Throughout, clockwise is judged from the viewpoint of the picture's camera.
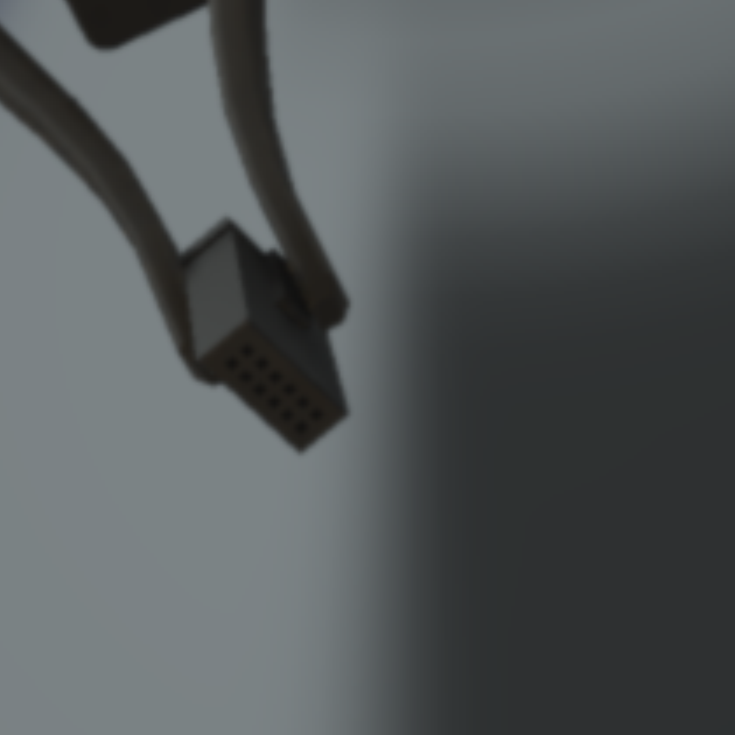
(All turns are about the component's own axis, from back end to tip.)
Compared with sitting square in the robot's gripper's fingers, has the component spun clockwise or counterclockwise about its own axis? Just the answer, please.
counterclockwise
